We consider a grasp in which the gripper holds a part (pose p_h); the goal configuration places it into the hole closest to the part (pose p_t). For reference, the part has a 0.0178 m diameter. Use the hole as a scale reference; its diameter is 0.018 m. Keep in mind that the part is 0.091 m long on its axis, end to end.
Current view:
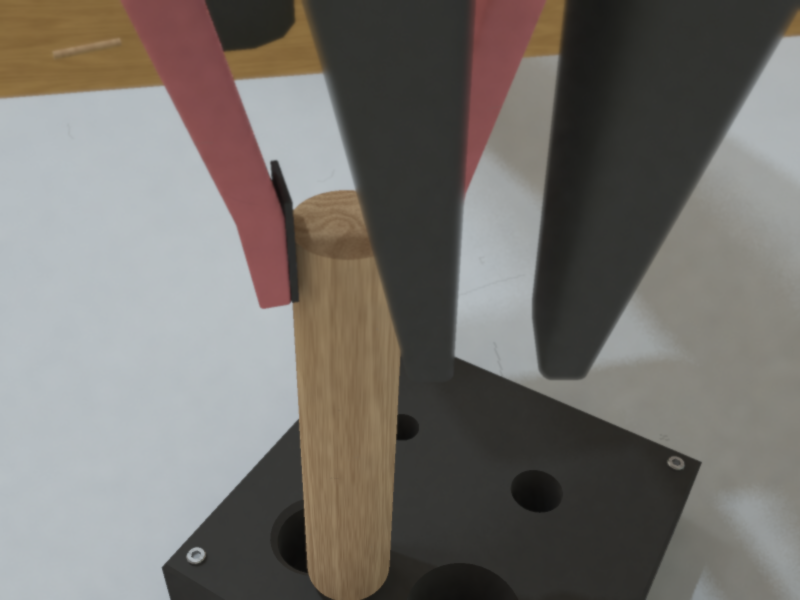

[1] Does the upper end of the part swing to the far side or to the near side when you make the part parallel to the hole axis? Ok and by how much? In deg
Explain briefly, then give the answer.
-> Tip at (348, 564)
50 mm back along its center line: (348, 409)
If it were straight, that would be at (345, 409)
The difference has a component of 0.5 px to the near side
At about 4.15 px/mm, that's 0.5 / 4.15 = 0.1 mm
Its upper end leans asin(0.1 / 50) = 0° that way
So: 0°
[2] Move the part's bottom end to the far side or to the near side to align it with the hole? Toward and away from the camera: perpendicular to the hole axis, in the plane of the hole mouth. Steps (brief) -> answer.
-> Tip at (348, 564), hole at (316, 534)
Gap along the axis ≈ 3.5 mm
Pushed straight in, it lands at (348, 573)
Its miss has a component of 40.5 px to the near side
Scale that way ≈ 3.89 px/mm
Offset = 40.5 / 3.89 = 10.4 mm
So: Far side
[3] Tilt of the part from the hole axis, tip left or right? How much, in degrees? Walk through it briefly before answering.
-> Tip at (348, 564)
50 mm back along its center line: (348, 409)
If it were straight, that would be at (345, 409)
The difference has a component of 3.0 px right
At about 5.56 px/mm, that's 3.0 / 5.56 = 0.5 mm
Its upper end leans asin(0.5 / 50) = 1° that way, so its tip points left
So: 1° left
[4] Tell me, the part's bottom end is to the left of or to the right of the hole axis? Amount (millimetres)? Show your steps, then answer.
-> Tip at (348, 564), hole at (316, 534)
Gap along the axis ≈ 3.5 mm
Pushed straight in, it lands at (348, 573)
Its miss has a component of 30.4 px right
Scale that way ≈ 4.48 px/mm
Offset = 30.4 / 4.48 = 6.8 mm
So: 6.8 mm right
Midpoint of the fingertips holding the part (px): (348, 270)
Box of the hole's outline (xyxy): [277, 502, 356, 569]
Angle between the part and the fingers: 1°
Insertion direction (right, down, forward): [-0.03, 0.76, 0.65]
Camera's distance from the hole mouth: 20.8 cm
